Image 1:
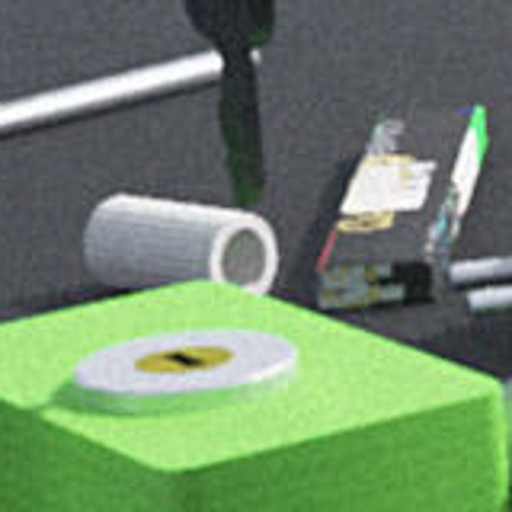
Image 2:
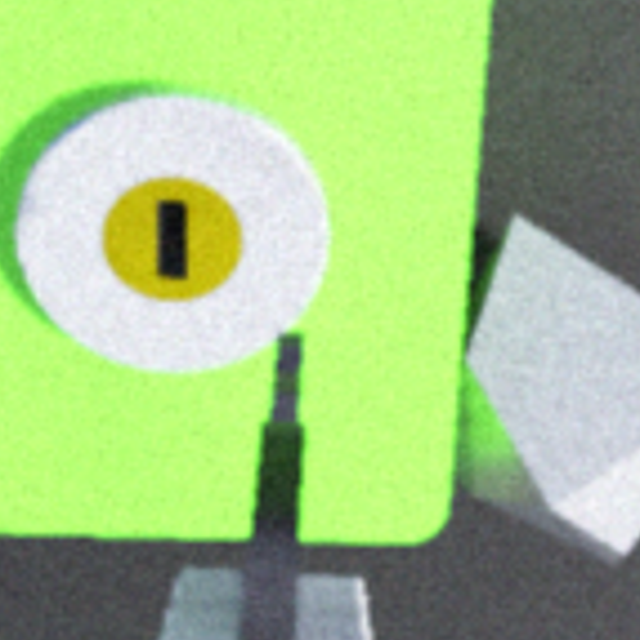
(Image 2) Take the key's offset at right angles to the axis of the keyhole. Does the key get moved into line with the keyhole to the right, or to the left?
left

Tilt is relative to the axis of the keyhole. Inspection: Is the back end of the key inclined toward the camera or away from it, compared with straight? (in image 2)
The back end is inclined 3.9° away from the camera.

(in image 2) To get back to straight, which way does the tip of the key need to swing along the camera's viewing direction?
Away from the camera
